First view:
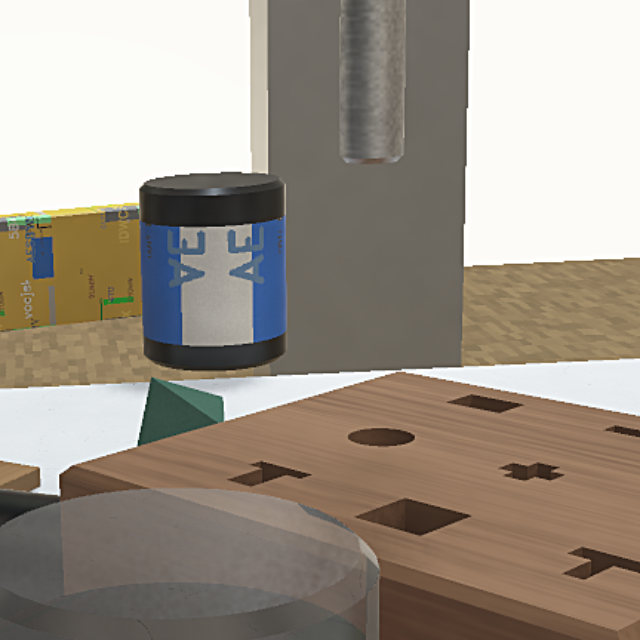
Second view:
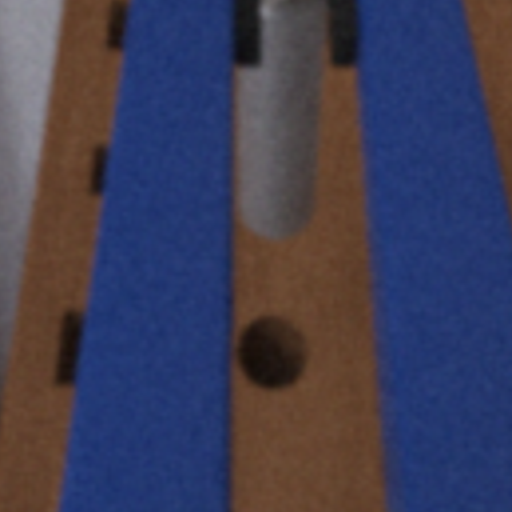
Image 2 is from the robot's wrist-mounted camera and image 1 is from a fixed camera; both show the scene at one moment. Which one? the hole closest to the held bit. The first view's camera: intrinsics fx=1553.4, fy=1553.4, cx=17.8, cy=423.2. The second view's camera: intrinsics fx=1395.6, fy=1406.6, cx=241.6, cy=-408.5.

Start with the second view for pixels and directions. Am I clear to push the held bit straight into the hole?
Not yet. Move the held bit 2.5 mm farther from the camera. Then guide it straight in.
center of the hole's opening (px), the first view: (381, 437)
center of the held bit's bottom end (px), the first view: (371, 161)
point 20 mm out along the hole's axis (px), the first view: (382, 313)
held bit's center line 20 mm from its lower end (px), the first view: (372, 25)
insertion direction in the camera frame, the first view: [0.05, 0.96, 0.26]
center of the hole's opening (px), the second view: (272, 351)
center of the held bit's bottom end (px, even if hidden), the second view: (276, 206)
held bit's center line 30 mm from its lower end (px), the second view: (280, 60)
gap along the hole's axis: 43.3 mm
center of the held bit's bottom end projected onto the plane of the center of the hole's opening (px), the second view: (272, 369)
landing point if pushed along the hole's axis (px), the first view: (369, 434)
